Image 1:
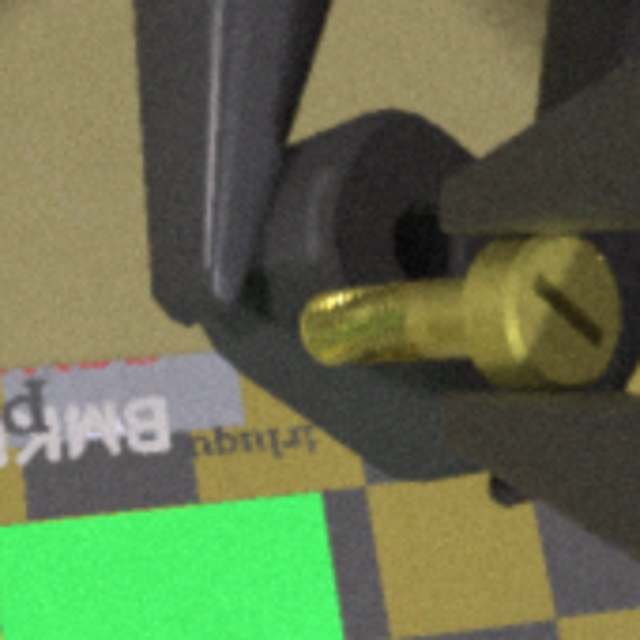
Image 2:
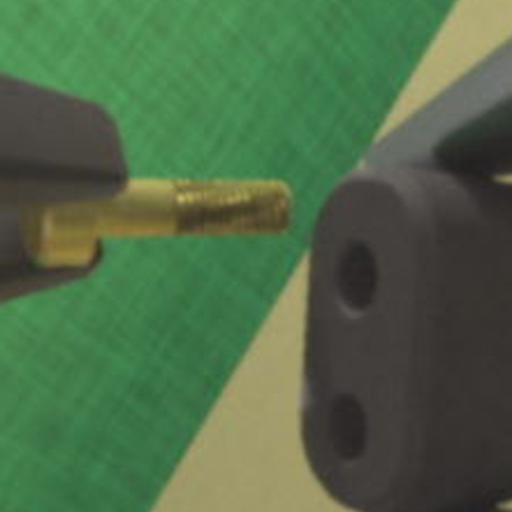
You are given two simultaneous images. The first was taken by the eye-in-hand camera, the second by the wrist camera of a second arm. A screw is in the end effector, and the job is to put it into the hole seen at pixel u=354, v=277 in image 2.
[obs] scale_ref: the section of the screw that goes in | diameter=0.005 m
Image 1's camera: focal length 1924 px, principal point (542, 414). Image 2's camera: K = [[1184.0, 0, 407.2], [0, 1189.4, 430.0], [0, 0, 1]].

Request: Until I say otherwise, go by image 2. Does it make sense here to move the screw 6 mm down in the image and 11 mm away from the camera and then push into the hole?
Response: Not yet. That move goes the wrong way. Tilt the screw's tail end 5° up in the image and 6° toward the camera, pivoting on its tip. Shift the screw 6 mm down in the image and 11 mm toward the camera. Then guide it straight in.
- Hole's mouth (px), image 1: (429, 247)
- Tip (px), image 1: (329, 327)
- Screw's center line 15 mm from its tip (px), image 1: (480, 317)
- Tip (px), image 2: (280, 208)
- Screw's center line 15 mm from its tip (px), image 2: (121, 208)
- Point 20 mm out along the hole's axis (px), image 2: (138, 265)
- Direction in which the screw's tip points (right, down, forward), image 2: [0.86, -0.09, 0.51]
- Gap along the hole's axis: 1 mm
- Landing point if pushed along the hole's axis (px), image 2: (291, 209)
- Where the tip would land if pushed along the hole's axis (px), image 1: (318, 331)
